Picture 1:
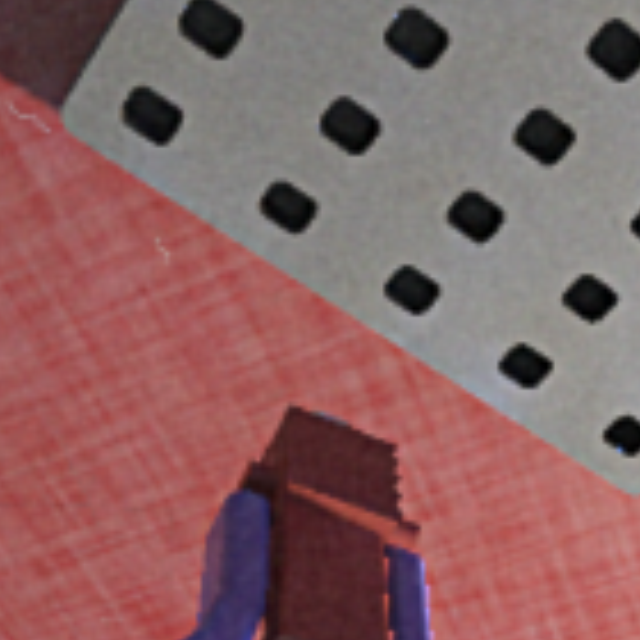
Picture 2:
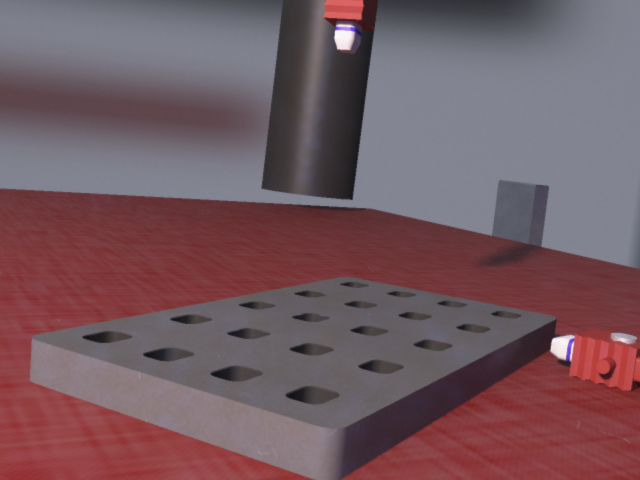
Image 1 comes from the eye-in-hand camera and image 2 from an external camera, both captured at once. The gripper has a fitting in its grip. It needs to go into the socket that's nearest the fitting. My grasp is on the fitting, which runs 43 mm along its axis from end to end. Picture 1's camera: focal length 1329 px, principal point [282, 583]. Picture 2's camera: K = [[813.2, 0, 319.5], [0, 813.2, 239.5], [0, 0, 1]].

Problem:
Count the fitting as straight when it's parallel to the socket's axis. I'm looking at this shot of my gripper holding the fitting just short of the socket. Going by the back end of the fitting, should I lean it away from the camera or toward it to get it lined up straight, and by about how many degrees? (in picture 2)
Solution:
Toward the camera, 3°
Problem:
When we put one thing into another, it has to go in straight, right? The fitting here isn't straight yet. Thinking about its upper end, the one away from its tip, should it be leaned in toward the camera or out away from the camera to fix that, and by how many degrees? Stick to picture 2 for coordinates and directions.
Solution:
In toward the camera, 3 degrees.
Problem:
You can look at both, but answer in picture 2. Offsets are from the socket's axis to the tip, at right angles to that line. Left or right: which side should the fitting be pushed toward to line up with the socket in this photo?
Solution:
left
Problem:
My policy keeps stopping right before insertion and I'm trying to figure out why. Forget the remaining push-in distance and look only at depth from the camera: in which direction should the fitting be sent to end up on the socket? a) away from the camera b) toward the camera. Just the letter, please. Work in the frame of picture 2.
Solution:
a
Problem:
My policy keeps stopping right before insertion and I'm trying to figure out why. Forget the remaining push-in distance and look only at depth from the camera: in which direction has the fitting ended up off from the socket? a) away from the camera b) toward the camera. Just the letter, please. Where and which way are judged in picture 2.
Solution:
b
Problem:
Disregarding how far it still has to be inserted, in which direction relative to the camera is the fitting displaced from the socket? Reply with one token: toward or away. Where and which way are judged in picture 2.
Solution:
toward
